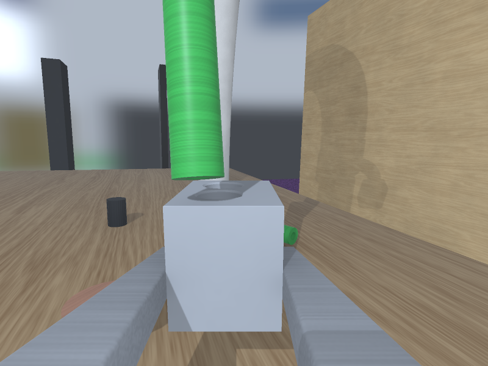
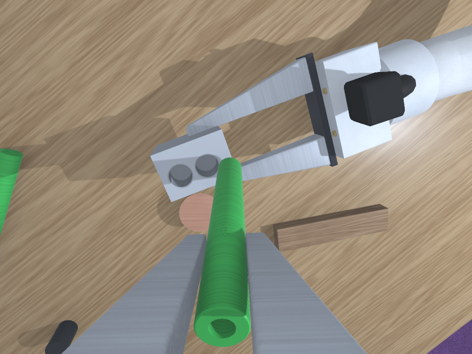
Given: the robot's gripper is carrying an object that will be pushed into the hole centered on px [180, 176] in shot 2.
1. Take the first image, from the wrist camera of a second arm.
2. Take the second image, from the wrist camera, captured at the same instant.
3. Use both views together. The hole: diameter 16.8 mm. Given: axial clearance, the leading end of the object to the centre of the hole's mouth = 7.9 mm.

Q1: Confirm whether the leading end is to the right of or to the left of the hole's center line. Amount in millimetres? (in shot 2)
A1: right, 35 mm
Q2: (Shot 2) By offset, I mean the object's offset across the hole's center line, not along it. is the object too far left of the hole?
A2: no
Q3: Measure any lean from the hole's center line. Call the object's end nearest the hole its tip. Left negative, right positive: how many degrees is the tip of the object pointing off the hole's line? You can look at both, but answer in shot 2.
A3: 10.9°
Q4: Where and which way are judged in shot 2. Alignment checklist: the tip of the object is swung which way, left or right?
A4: right
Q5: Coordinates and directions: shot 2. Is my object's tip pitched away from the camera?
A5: No.
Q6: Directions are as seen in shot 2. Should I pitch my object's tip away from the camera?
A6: Yes.
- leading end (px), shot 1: (198, 178)
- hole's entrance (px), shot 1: (223, 185)
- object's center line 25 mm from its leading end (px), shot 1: (194, 100)
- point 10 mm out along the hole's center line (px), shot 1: (223, 162)
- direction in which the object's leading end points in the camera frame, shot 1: [0.06, 1.00, -0.04]
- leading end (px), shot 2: (229, 168)
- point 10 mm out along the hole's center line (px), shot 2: (180, 180)
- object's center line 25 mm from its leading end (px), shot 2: (229, 183)
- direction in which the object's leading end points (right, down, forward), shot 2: [0.00, -0.40, 0.92]
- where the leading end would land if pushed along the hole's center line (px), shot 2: (228, 165)
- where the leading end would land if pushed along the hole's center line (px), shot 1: (199, 202)
